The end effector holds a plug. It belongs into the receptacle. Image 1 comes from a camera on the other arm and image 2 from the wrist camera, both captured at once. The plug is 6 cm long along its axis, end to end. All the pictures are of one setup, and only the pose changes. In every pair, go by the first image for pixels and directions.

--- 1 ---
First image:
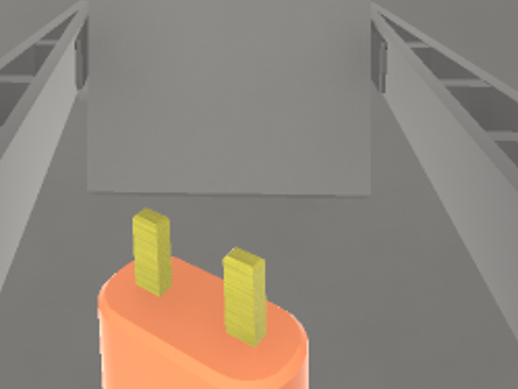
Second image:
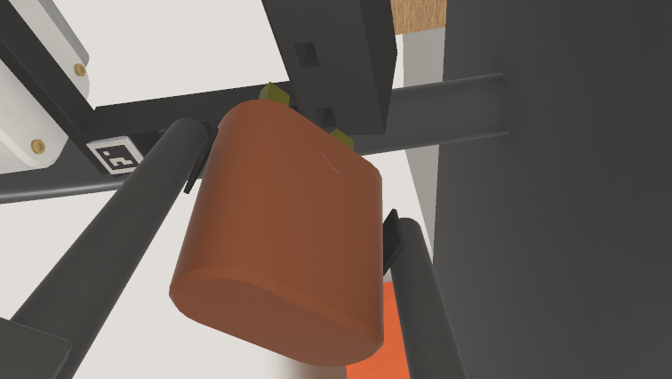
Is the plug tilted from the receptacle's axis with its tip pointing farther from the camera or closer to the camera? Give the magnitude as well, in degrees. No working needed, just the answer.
closer, 7 degrees
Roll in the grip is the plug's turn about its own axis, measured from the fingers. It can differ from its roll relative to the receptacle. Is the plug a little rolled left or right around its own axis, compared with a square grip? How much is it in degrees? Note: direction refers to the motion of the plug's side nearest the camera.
right, 16 degrees
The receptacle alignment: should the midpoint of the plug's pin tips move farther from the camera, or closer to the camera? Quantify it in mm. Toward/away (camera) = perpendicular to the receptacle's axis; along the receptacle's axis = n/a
farther, 0.2 mm
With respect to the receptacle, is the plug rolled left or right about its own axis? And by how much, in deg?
left, 36 degrees
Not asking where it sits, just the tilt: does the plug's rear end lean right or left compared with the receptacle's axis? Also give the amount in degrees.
right, 2 degrees
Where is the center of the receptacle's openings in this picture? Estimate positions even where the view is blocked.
(197,182)
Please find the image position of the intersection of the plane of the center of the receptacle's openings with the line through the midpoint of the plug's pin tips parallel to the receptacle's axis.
(194,182)
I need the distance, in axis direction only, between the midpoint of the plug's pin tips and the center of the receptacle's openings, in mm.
9.9 mm

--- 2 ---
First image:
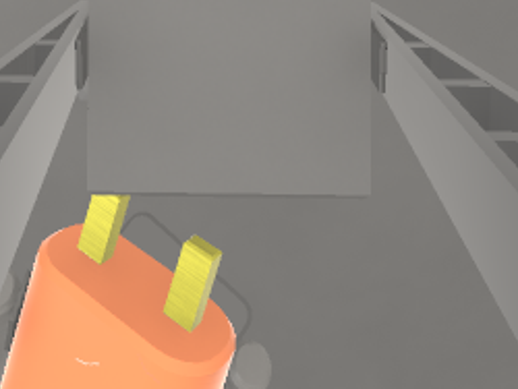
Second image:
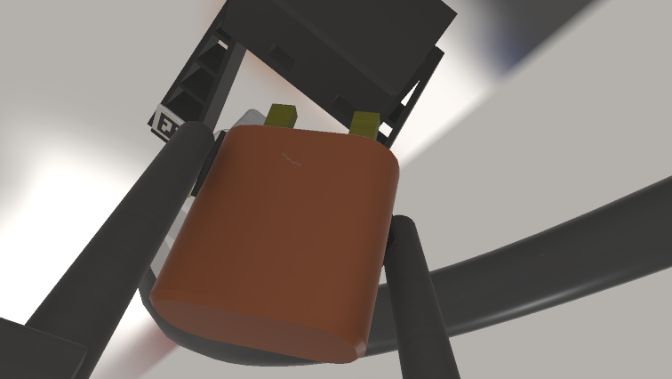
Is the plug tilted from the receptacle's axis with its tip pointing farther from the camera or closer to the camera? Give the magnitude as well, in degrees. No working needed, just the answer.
closer, 7 degrees
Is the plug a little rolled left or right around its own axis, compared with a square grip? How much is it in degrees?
left, 30 degrees
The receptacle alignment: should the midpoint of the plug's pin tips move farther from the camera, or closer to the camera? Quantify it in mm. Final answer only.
closer, 3.6 mm
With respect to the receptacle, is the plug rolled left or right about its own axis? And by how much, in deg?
left, 30 degrees
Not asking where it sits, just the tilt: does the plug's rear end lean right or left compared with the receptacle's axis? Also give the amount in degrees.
left, 16 degrees
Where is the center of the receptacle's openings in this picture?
(197,182)
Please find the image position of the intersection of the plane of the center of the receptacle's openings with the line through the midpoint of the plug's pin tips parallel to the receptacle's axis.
(157,174)
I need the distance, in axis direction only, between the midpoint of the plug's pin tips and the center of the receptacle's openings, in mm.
7.7 mm

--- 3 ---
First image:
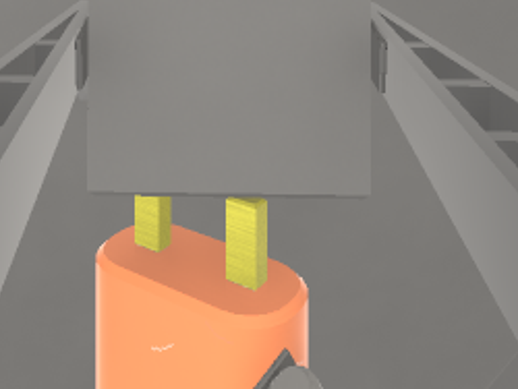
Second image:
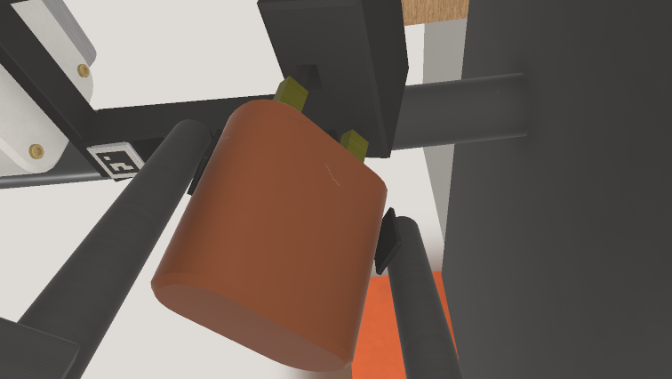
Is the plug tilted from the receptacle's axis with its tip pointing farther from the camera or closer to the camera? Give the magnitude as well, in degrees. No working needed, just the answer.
0 degrees
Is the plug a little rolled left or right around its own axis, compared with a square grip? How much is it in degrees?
right, 19 degrees
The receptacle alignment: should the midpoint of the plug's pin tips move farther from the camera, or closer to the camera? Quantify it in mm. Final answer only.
closer, 2.0 mm
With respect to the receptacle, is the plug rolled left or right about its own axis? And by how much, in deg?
left, 35 degrees
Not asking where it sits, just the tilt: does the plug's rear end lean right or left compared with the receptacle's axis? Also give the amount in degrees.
0 degrees
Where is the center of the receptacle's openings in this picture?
(197,182)
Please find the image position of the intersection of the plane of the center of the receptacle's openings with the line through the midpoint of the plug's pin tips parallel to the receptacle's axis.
(197,177)
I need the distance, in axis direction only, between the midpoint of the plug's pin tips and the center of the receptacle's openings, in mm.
1.0 mm

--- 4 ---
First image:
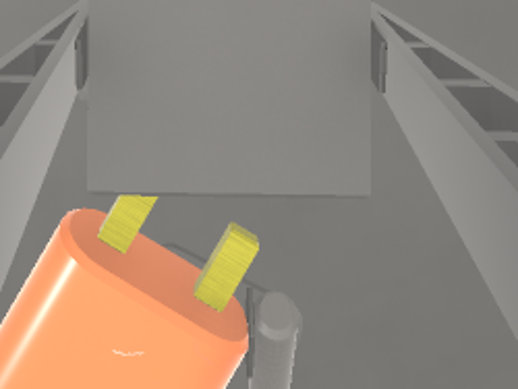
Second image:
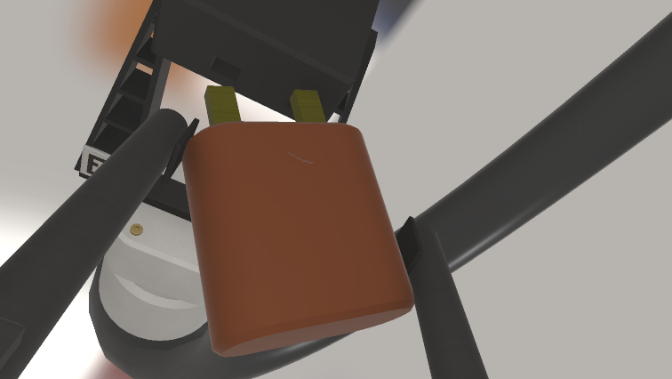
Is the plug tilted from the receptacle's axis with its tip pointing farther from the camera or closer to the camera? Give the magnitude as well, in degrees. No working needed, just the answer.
0 degrees
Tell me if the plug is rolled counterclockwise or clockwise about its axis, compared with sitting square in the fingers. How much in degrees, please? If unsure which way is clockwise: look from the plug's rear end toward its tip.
0 degrees
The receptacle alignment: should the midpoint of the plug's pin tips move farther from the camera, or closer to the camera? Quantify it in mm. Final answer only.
closer, 6.3 mm
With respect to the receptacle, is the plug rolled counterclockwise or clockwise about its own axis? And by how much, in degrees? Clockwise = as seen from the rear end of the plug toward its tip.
0 degrees
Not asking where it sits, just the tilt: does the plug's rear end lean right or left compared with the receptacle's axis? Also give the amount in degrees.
left, 30 degrees
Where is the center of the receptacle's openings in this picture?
(197,182)
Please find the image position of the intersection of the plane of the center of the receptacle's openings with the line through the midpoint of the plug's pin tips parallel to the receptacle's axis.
(197,168)
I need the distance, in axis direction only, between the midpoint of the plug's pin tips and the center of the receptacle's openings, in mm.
7.0 mm

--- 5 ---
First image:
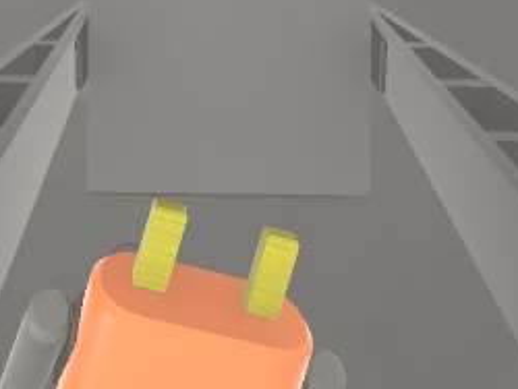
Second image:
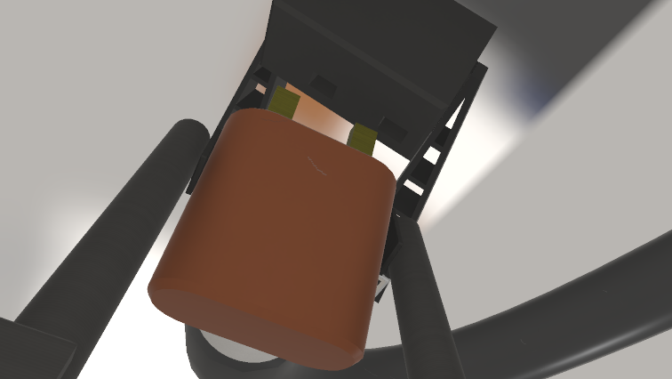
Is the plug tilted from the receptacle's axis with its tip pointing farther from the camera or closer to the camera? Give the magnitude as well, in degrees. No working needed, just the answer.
0 degrees
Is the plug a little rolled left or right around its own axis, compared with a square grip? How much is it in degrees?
left, 1 degree
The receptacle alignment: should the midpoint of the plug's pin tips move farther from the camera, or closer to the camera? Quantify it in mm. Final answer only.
farther, 0.5 mm
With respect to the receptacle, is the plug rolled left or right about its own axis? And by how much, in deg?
right, 7 degrees
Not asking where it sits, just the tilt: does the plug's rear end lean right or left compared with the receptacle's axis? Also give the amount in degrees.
left, 17 degrees
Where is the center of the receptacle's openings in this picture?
(197,182)
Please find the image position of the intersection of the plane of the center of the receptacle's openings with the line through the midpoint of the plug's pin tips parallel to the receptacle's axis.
(227,183)
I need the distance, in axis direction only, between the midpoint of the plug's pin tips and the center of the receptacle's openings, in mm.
6.8 mm
